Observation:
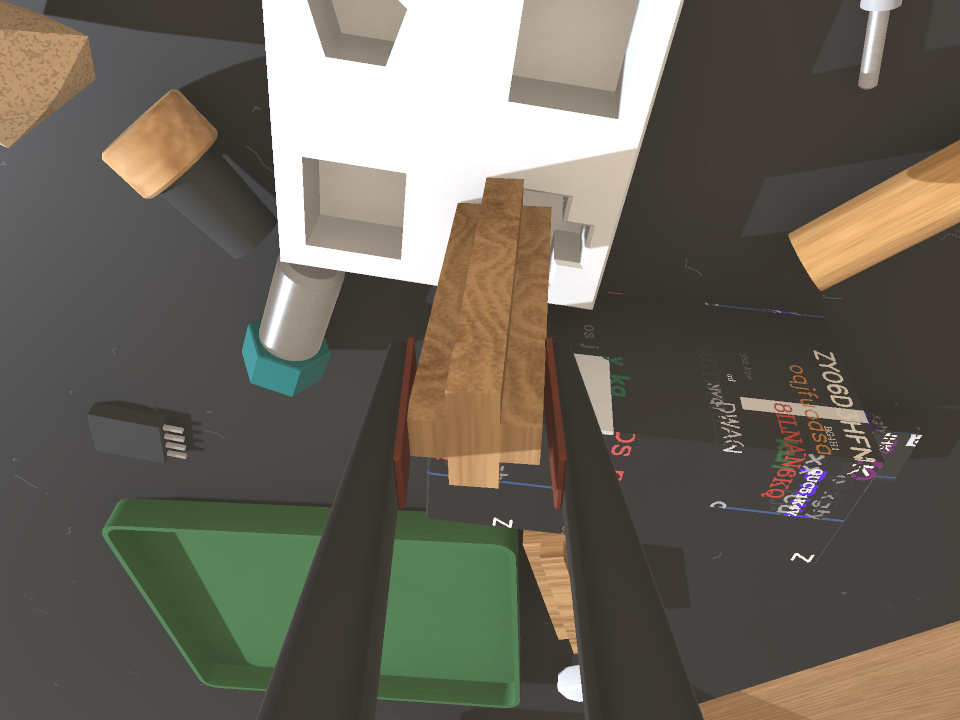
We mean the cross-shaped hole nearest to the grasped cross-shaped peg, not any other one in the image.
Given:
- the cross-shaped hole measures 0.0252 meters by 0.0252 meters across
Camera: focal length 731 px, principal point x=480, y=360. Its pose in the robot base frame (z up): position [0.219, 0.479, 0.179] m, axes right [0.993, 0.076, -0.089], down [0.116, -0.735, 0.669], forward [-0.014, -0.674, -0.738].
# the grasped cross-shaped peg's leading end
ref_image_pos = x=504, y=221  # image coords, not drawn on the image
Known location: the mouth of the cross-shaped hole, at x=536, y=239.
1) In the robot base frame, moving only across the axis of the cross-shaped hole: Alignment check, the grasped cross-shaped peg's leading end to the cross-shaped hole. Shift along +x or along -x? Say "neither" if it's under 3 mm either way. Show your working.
Move right ≈ 8.3 mm, along [1.00, 0.04, 0.00]
Move to the far side ≈ 4.9 mm, along [0.04, -1.00, 0.00]
x: 8.3 × 1.0 + 4.9 × 0.04 = 8.5 mm
Answer: +x
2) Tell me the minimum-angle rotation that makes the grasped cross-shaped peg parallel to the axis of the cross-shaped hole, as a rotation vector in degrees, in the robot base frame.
[2, 0, 0]
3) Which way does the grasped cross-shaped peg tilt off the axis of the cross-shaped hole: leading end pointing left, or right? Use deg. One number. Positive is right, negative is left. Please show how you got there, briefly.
Leading end at x=504, y=221
50 mm back along its center line: x=486, y=348
If it were straight, that would be at x=487, y=355
The difference has a component of 1.8 px left
At about 5.1 px/mm, that's 1.8 / 5.1 = 0.4 mm
Its rear end leans asin(0.4 / 50) = 0° that way
Answer: 0
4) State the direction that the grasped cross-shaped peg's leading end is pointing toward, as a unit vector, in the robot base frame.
[0.01, -0.03, -1.00]
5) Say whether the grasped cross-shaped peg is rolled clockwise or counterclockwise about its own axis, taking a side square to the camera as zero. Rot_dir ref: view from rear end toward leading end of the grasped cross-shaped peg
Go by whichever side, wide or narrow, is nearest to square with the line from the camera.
Counterclockwise
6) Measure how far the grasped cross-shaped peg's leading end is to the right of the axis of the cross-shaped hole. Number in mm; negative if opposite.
-8.3
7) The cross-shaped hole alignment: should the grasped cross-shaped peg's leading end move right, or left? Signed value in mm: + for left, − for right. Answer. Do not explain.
-8.3
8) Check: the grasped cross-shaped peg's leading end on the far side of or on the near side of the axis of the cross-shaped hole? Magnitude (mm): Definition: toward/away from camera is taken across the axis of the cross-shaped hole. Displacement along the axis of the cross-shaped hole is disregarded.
4.9 mm to the near side
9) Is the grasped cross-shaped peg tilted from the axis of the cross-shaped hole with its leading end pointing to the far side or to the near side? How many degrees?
2° to the far side
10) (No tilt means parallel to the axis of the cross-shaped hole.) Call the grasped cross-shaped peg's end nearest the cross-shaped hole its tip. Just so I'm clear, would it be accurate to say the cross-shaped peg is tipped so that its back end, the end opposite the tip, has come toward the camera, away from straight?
Yes
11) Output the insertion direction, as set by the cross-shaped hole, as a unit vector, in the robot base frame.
[0.00, 0.00, -1.00]
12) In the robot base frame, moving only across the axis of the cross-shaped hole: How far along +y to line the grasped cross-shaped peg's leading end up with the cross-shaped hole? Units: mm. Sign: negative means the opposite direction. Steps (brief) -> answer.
Move right ≈ 8.3 mm, along [1.00, 0.04, 0.00]
Move to the far side ≈ 4.9 mm, along [0.04, -1.00, 0.00]
y: 8.3 × 0.04 + 4.9 × -1.0 = -4.6 mm
Answer: -4.6
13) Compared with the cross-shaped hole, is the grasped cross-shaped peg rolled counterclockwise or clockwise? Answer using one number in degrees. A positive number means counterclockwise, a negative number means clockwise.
7
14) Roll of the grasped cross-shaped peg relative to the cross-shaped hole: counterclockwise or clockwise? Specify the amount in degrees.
7° counterclockwise
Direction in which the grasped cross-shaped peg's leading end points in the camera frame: [0.09, -0.64, 0.76]
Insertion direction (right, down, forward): [0.09, -0.67, 0.74]
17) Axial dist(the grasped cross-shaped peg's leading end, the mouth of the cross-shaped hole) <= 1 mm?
Yes
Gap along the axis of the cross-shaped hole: 0.6 mm
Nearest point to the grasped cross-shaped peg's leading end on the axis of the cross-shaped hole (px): x=535, y=240
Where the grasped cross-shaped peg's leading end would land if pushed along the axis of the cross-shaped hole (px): x=504, y=219
